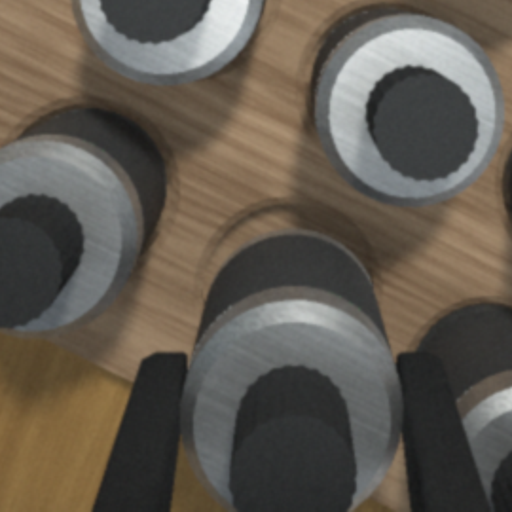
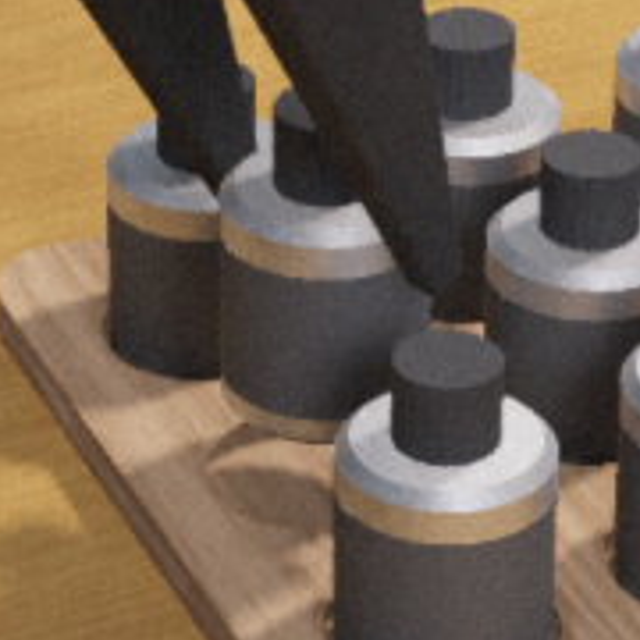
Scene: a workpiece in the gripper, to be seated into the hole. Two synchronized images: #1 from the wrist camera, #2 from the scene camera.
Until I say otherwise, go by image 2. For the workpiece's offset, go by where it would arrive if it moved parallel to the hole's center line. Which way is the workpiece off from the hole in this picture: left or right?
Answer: right

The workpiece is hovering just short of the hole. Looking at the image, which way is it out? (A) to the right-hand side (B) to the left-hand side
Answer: A
